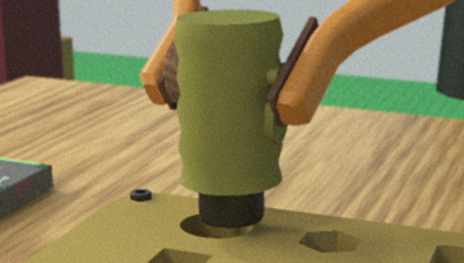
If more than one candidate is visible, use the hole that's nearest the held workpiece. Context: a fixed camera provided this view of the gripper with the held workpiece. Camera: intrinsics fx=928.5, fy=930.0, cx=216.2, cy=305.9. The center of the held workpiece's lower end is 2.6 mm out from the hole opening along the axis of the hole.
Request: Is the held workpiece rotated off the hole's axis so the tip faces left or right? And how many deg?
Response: Right, 2.1 degrees
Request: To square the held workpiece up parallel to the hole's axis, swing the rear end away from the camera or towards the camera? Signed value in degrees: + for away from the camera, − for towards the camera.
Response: -0.2
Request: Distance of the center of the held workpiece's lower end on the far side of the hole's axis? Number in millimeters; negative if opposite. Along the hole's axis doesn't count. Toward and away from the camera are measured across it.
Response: -2
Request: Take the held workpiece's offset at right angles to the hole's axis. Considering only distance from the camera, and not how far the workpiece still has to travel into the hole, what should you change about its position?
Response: Move it farther from the camera
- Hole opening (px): (216, 225)
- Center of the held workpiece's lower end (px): (231, 217)
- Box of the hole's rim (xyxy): [179, 212, 253, 238]
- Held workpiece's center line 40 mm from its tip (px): (228, 36)
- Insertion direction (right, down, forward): [-0.01, 0.90, 0.43]
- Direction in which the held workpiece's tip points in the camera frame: [0.02, 0.90, 0.43]
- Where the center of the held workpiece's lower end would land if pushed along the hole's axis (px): (231, 228)
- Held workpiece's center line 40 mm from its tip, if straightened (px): (235, 37)
